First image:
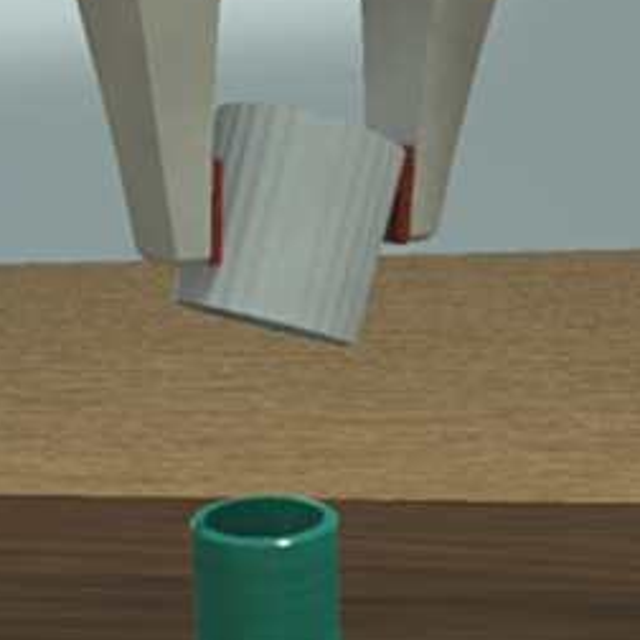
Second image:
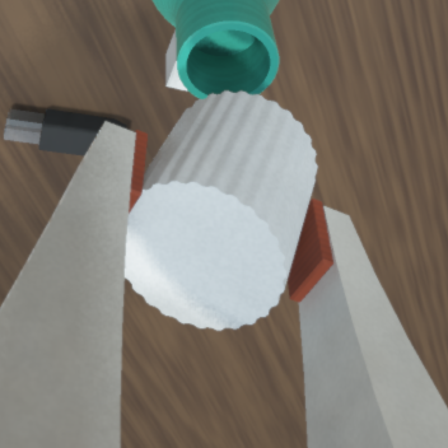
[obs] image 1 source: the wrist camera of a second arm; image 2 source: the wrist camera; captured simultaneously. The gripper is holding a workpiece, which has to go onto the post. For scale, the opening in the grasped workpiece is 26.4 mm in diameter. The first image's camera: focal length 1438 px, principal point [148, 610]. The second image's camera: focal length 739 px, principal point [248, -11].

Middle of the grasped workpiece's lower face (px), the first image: [262, 323]
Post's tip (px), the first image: [263, 517]
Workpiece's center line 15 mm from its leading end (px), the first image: [286, 228]
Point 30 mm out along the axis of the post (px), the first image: [258, 339]
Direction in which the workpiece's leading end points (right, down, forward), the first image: [-0.24, 0.96, 0.16]
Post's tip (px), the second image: [228, 65]
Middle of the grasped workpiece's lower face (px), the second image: [243, 157]
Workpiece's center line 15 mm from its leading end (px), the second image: [222, 202]
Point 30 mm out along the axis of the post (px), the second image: [239, 151]
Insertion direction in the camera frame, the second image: [-0.10, -0.50, 0.86]
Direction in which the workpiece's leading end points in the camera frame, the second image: [0.25, -0.35, 0.90]
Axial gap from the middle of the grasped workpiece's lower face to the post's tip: 32.7 mm
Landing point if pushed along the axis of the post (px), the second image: [230, 61]
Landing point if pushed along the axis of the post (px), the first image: [267, 519]
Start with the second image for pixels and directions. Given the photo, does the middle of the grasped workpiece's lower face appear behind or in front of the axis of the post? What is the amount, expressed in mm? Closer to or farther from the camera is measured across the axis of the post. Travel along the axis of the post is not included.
In front, 0.9 mm
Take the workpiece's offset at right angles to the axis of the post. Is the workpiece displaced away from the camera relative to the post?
No
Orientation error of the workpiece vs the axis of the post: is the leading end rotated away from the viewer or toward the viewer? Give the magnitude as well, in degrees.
Away, 11 degrees
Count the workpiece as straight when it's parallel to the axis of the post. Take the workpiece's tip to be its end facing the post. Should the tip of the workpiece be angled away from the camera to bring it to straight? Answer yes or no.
no
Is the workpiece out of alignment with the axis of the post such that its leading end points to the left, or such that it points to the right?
Right
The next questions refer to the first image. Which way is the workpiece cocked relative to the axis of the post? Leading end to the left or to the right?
Left
